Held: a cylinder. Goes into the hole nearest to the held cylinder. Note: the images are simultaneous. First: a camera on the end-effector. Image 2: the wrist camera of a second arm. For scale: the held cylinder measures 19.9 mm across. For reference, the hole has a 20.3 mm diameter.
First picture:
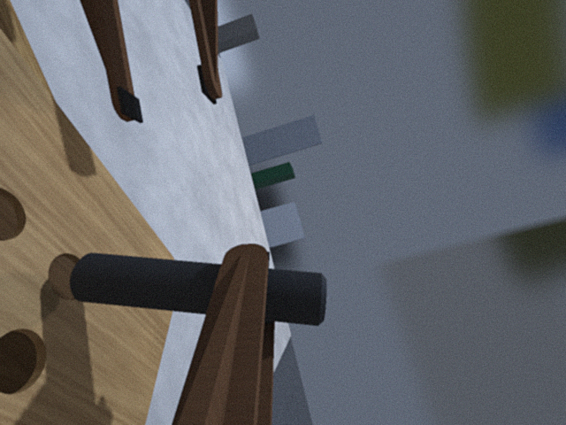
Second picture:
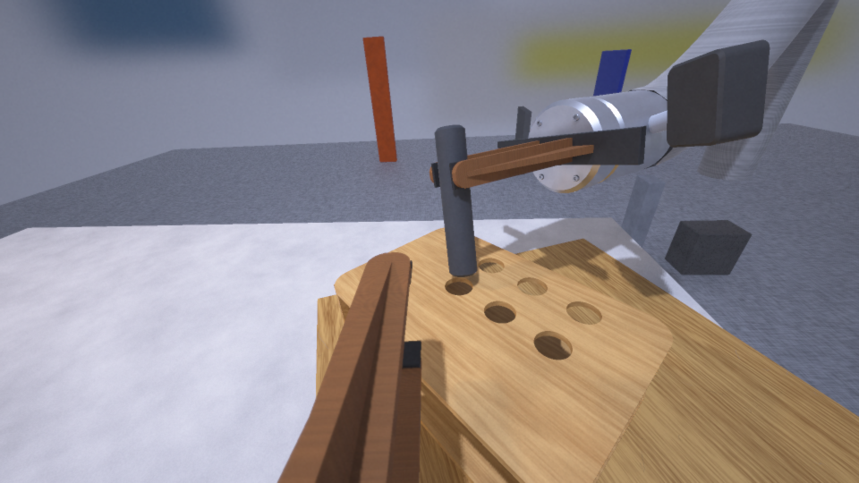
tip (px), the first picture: [84, 276]

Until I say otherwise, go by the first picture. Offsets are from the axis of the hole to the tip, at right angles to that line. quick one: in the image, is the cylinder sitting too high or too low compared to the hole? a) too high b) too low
b

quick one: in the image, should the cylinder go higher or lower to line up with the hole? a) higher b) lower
a
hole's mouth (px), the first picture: [69, 276]
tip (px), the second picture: [463, 273]
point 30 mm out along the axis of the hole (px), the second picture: [458, 251]

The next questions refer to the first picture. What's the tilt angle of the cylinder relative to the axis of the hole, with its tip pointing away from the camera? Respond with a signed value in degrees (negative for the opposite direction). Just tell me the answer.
-3

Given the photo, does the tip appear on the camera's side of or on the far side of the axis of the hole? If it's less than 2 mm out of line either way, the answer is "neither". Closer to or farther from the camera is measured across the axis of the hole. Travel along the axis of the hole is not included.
camera's side
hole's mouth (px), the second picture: [458, 286]
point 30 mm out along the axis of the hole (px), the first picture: [132, 258]

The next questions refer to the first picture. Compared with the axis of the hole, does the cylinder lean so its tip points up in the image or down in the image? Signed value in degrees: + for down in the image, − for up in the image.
-20
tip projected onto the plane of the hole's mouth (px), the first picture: [63, 282]
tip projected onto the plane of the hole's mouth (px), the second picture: [463, 284]
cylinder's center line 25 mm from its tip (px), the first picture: [142, 282]

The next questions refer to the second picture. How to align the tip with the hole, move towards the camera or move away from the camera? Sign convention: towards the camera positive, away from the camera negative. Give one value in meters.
0.002

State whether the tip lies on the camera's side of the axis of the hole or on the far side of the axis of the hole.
far side
